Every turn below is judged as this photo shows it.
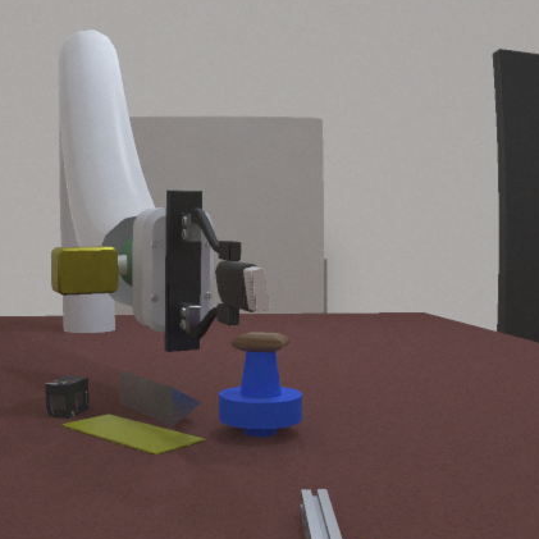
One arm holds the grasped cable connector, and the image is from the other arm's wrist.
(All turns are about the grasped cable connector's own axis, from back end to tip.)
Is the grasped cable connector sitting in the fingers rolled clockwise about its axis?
no
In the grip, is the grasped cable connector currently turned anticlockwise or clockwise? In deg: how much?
anticlockwise, 10°
